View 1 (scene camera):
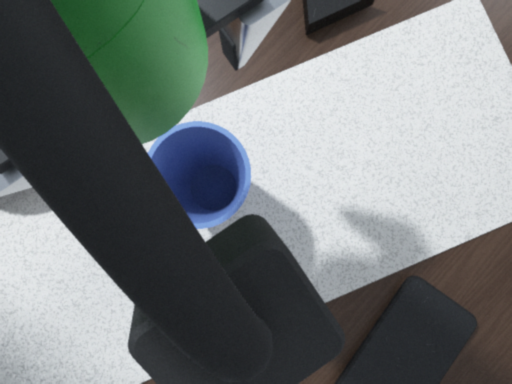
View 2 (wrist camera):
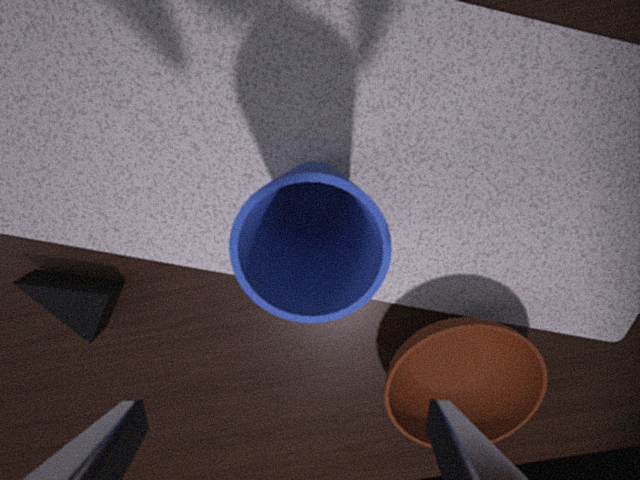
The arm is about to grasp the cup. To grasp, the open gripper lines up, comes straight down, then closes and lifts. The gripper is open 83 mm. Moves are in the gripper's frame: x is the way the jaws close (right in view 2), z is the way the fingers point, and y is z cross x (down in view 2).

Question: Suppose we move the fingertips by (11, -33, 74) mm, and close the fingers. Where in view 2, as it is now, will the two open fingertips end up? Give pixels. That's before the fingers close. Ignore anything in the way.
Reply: (233, 228) and (412, 228)

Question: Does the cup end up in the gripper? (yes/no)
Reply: yes

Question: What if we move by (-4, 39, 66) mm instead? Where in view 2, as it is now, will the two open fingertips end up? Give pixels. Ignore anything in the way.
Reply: (212, 364) and (373, 364)

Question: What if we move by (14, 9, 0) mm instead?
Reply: (197, 435) and (468, 435)

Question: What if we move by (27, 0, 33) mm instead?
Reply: (257, 342) and (472, 342)
